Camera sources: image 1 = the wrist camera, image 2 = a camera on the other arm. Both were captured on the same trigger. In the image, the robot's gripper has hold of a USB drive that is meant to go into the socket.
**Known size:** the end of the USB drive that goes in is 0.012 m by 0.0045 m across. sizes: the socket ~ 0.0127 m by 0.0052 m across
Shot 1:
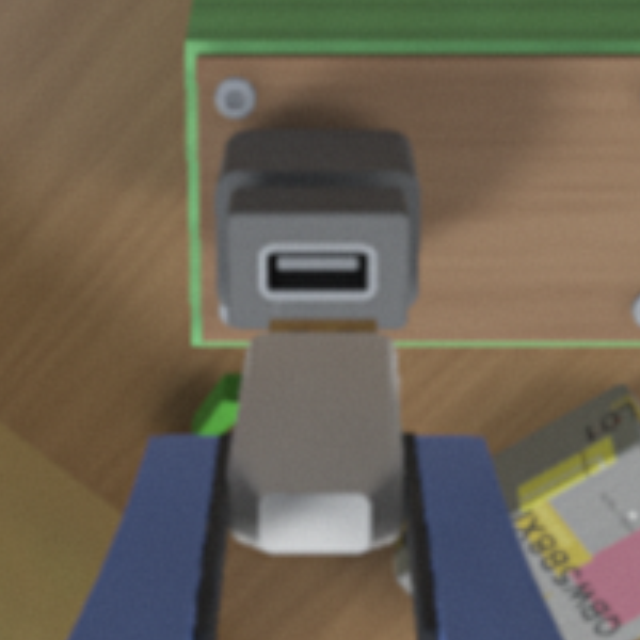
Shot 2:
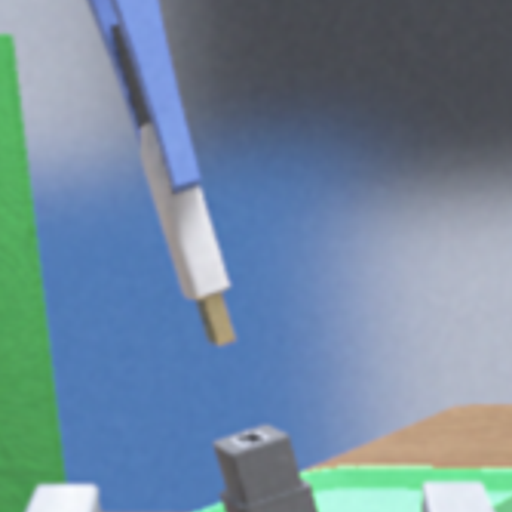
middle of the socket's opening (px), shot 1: (317, 272)
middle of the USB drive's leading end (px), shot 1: (323, 337)
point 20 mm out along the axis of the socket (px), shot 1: (317, 323)
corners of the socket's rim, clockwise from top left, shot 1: (265, 251), (369, 251), (369, 292), (266, 292)
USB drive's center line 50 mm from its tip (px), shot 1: (314, 511)
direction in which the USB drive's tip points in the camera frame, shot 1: [0.02, -0.30, 0.96]
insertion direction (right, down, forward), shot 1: [0.00, -0.32, 0.95]
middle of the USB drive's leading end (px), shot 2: (222, 341)
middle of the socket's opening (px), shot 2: (249, 438)
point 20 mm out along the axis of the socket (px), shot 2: (226, 359)
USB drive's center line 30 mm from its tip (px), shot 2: (184, 218)
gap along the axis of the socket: 2.43 cm
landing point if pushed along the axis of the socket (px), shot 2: (249, 437)
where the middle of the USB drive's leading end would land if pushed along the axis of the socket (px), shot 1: (323, 273)
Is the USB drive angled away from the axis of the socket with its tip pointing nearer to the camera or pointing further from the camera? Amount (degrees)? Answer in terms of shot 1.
further, 1°
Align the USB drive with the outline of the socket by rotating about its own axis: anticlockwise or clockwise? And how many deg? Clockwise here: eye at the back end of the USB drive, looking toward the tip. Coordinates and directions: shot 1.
0°
